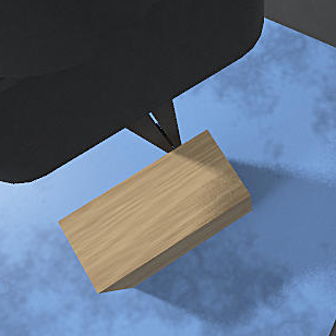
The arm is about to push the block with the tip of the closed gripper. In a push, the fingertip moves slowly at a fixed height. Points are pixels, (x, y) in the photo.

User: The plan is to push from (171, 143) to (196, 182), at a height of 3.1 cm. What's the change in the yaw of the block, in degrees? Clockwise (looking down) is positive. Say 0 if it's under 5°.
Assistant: 18

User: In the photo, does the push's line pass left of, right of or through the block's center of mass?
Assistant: Right of it

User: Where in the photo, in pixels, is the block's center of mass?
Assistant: (167, 215)

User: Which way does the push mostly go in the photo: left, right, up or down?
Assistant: down
